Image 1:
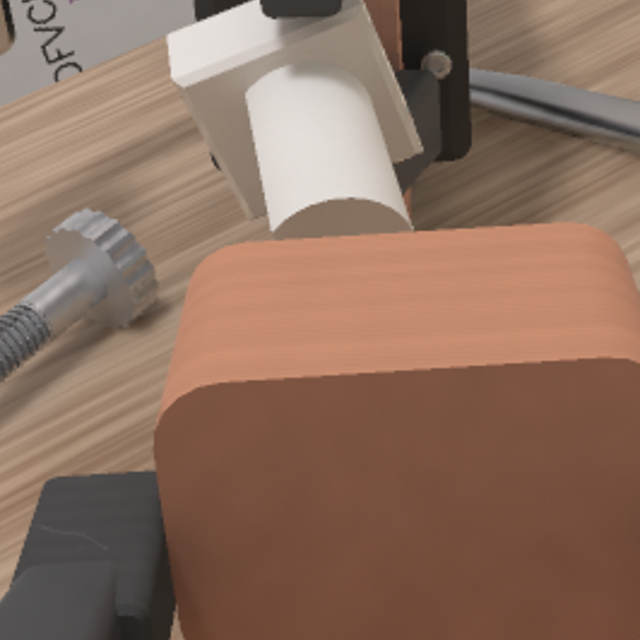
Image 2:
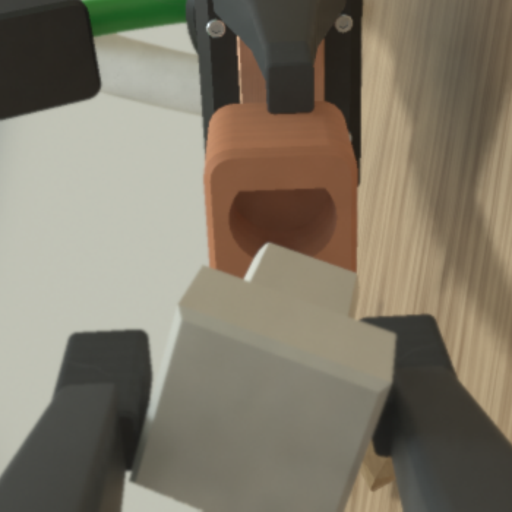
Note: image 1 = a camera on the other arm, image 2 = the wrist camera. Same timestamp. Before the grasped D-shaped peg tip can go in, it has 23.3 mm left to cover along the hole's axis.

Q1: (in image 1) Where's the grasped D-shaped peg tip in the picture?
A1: (338, 261)
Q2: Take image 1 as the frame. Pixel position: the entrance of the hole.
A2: (353, 365)
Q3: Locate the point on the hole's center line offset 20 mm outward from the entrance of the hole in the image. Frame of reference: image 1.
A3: (354, 256)
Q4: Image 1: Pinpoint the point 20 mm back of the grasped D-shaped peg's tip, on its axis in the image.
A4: (311, 152)
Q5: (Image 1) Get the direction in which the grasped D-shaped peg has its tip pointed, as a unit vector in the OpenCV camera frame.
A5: [0.22, 0.54, -0.81]
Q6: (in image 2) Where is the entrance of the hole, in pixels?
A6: (282, 219)
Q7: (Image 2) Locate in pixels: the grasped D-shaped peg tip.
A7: (303, 285)
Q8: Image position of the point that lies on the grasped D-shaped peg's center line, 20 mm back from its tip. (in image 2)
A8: (280, 352)
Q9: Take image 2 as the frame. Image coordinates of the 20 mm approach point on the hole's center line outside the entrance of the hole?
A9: (287, 283)
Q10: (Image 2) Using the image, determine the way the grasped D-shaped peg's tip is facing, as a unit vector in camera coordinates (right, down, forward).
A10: [0.21, -0.22, 0.95]
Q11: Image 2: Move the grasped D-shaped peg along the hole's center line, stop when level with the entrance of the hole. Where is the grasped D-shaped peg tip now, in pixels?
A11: (295, 209)
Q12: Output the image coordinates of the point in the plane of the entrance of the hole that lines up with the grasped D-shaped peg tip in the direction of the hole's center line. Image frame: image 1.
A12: (334, 388)
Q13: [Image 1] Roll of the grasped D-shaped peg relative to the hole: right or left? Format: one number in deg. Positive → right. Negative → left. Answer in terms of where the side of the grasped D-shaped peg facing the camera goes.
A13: -16.9
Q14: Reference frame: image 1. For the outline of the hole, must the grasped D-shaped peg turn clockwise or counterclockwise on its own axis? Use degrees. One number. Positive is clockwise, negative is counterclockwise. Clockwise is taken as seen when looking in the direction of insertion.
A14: -16.9
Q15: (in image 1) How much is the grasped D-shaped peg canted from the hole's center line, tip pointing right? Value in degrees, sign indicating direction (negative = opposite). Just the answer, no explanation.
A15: 10.4
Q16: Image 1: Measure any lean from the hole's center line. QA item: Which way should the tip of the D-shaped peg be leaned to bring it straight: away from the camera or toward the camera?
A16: The tip should be leaned 11.1° toward the camera.
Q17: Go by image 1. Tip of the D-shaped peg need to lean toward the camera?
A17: Yes
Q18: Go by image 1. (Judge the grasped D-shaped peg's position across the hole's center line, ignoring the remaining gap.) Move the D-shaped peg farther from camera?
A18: No
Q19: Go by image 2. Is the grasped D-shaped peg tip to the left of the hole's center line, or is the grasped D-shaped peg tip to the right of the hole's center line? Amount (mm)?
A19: 2.5 mm right
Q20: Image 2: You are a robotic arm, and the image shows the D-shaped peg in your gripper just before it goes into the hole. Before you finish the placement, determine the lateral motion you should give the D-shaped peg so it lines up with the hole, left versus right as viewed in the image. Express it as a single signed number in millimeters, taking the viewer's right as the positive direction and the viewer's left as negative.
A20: -2.5 mm
